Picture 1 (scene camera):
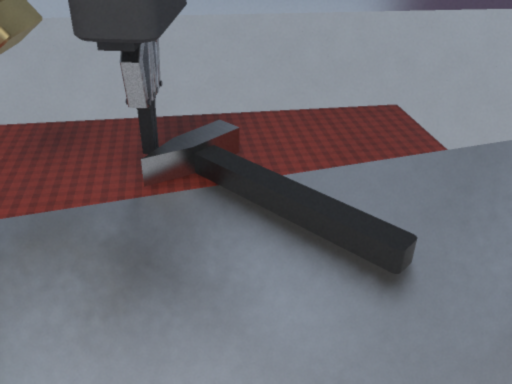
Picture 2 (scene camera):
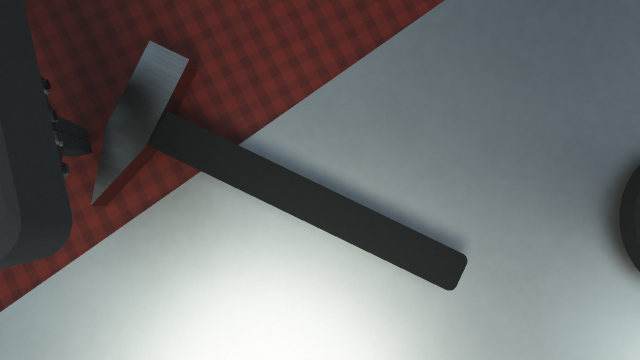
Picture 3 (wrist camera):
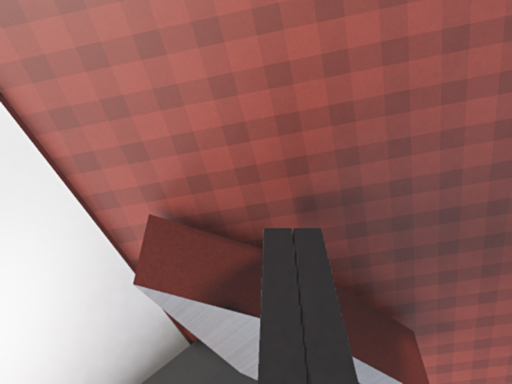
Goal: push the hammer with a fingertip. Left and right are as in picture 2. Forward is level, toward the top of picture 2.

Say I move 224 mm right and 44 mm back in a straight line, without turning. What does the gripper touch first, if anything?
The hammer
